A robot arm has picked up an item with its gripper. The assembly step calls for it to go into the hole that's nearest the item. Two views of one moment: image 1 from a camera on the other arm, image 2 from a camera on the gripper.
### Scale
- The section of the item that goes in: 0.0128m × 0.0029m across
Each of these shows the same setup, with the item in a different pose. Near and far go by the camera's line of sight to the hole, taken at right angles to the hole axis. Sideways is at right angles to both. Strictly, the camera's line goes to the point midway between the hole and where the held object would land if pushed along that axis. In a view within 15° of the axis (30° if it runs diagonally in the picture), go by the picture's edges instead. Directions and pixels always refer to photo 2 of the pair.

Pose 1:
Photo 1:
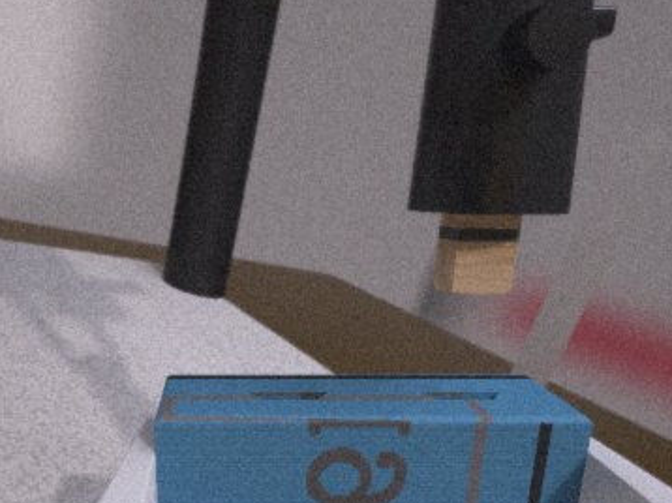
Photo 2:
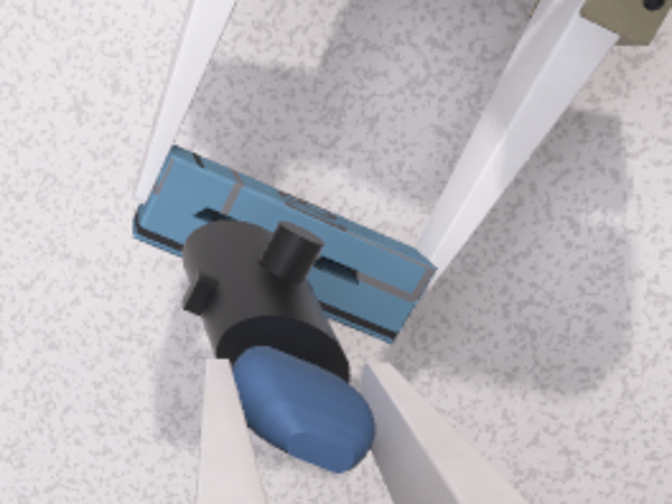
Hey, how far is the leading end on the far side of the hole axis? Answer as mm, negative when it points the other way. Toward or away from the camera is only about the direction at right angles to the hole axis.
0.0
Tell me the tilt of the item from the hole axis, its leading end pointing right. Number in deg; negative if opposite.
0
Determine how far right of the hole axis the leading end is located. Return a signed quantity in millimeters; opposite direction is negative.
0.0
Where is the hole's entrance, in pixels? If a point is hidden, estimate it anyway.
(222, 221)

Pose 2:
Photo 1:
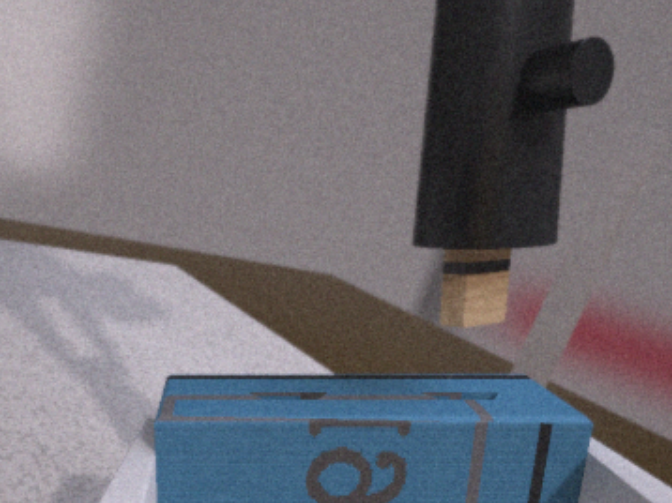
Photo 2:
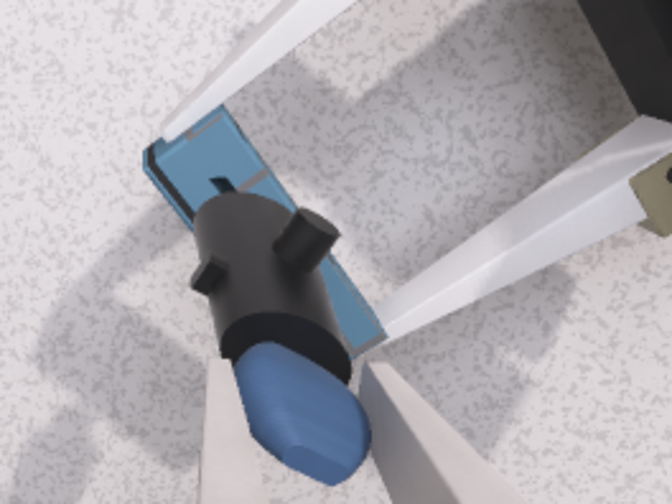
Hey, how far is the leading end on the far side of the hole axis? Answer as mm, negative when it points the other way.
-0.6
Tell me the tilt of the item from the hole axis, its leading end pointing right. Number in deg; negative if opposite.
1
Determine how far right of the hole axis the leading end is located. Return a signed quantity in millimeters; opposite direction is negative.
1.5
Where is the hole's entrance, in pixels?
(232, 197)
